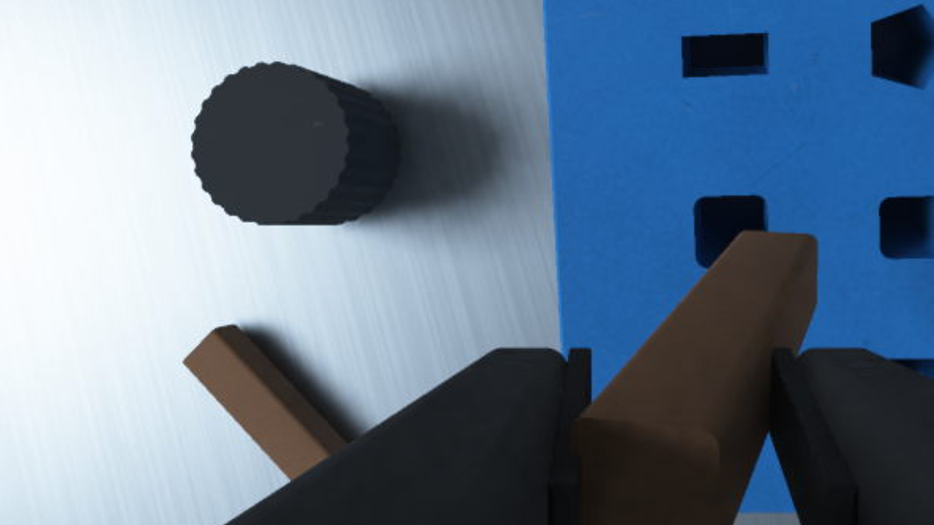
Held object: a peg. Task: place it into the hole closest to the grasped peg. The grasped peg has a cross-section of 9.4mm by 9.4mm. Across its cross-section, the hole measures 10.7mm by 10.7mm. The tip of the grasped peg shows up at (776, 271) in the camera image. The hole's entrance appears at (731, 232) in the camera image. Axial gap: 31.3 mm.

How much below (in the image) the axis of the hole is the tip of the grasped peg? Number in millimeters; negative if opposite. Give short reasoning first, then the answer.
Tip at (776, 271), hole at (731, 232)
Gap along the axis ≈ 31.3 mm
Pushed straight in, it lands at (768, 221)
Its miss has a component of 11.4 px toward the top of the picture
Scale that way ≈ 6.8 px/mm
Offset = 11.4 / 6.8 = 1.7 mm
Answer: -1.7
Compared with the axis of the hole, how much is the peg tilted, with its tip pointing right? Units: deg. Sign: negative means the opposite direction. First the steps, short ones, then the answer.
Tip at (776, 271)
50 mm back along its center line: (687, 421)
If it were straight, that would be at (802, 434)
The difference has a component of 114.4 px left
At about 13.97 px/mm, that's 114.4 / 13.97 = 8.2 mm
Its back end leans asin(8.2 / 50) = 9° that way, so its tip points right
Answer: +9
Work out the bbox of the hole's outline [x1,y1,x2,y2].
[693, 194, 769, 268]
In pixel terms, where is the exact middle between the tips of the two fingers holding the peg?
(679, 387)
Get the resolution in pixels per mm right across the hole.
6.9
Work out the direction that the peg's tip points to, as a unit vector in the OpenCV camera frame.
[0.26, -0.10, 0.96]
